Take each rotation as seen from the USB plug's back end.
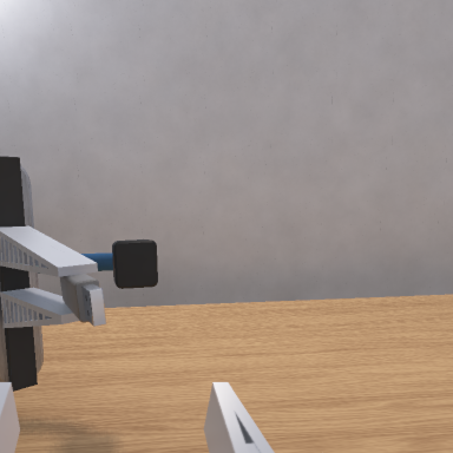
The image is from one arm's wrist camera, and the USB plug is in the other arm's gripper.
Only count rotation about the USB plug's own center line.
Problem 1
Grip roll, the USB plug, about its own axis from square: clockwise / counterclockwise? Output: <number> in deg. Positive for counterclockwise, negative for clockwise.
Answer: -4
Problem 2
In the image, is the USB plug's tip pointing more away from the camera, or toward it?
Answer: toward
